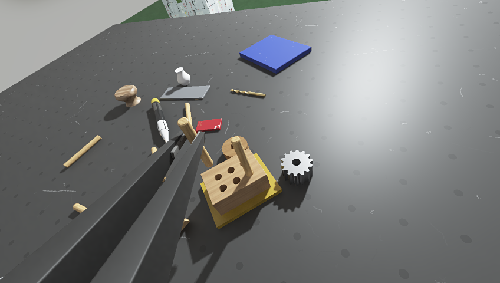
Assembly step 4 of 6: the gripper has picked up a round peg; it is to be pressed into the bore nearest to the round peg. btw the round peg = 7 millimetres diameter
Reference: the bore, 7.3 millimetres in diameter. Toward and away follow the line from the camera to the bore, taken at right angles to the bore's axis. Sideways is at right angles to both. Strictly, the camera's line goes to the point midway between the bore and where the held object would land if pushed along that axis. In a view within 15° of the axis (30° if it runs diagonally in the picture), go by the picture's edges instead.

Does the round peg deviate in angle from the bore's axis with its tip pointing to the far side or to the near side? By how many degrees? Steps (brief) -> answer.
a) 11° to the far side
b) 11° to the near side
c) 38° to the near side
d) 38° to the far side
If it were straight, the round peg would be seen about 43° from end-on
It's seen about 32° from end-on
Its upper end leans 43 - 32 = 11° to the near side, so its tip points to the far side
Answer: a
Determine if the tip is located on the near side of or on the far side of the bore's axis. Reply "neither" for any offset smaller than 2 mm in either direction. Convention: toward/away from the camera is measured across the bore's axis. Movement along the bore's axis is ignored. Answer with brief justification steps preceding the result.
Tip at (209, 164), bore at (218, 177)
Gap along the axis ≈ 20.9 mm
Pushed straight in, it lands at (218, 177)
Its miss has a component of 0.0 px to the far side
Scale that way ≈ 0.85 px/mm
Offset = 0.0 / 0.85 = 0.0 mm
Answer: neither
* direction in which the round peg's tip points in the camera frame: [0.11, 0.54, 0.84]
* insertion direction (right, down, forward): [0.22, 0.64, 0.74]
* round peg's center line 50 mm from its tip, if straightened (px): (181, 121)
